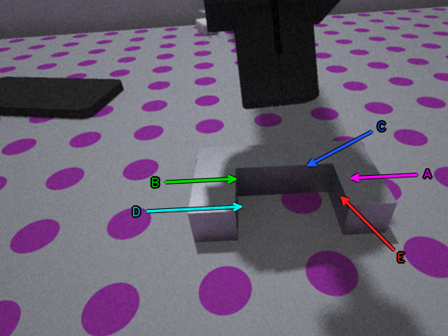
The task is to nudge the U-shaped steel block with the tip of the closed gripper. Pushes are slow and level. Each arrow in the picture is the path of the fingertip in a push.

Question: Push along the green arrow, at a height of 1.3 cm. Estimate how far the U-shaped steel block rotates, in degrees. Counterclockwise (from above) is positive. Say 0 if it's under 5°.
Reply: 0
